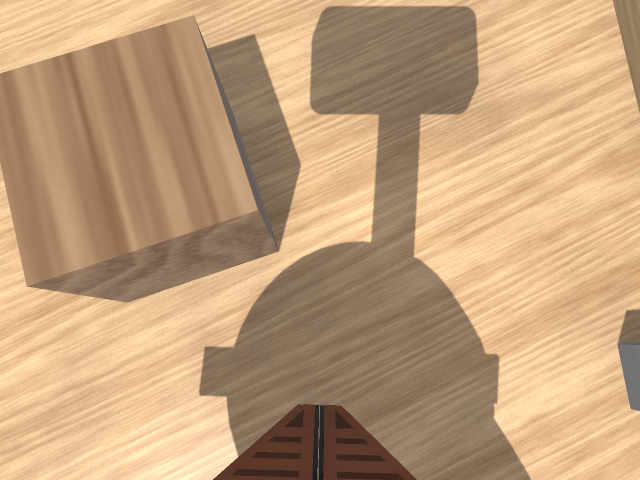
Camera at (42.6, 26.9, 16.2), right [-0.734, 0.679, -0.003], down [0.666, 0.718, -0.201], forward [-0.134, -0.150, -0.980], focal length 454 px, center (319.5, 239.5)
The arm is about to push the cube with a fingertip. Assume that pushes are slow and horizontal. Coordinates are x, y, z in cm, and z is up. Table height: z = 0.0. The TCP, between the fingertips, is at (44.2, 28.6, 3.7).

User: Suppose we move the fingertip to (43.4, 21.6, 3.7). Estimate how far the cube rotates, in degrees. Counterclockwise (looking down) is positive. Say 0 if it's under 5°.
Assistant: 0

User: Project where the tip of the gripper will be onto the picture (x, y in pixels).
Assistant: (175, 210)

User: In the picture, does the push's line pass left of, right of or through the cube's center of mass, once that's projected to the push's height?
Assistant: Through it
